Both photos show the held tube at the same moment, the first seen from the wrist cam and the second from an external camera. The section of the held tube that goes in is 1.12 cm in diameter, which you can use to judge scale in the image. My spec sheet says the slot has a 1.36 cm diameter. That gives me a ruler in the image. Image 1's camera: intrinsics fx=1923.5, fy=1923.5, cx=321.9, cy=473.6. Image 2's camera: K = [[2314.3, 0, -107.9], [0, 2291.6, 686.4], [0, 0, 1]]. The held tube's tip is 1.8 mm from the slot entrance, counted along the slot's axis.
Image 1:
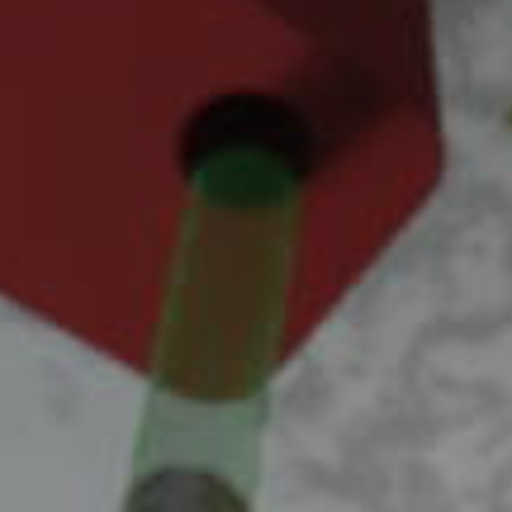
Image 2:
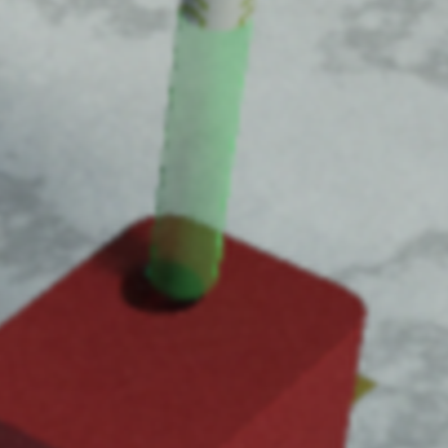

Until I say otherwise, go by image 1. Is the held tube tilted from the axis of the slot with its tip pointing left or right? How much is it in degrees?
4° right

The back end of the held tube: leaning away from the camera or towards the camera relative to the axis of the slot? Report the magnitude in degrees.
2° away

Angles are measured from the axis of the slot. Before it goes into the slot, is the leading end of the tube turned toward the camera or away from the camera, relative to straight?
toward

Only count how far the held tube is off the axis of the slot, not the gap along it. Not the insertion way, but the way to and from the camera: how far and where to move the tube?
3.5 mm closer to the camera
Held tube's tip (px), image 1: [246, 188]
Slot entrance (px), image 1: [246, 150]
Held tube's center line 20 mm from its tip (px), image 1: [227, 295]
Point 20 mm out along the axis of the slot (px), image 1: [240, 250]
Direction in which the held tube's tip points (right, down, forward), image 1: [0.07, -0.65, 0.76]
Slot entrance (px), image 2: [159, 286]
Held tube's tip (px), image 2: [181, 278]
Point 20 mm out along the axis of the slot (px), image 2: [167, 187]
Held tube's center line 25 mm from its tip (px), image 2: [197, 158]
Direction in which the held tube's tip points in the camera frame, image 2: [0.00, 0.63, 0.78]
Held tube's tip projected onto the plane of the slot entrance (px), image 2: [181, 287]
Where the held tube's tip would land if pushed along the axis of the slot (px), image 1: [246, 179]
